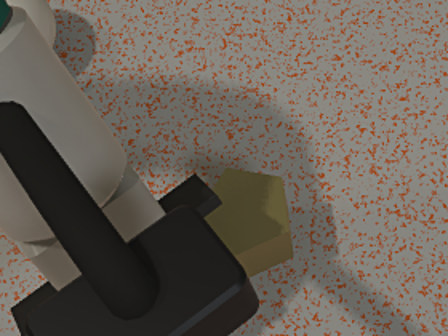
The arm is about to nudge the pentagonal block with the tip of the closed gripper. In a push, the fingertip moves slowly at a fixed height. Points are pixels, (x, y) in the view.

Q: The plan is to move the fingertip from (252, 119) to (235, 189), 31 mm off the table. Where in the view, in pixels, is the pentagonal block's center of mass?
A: (250, 223)

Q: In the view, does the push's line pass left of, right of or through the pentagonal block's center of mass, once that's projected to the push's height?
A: Left of it

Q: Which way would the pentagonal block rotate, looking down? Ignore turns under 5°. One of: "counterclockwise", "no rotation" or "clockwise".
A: counterclockwise
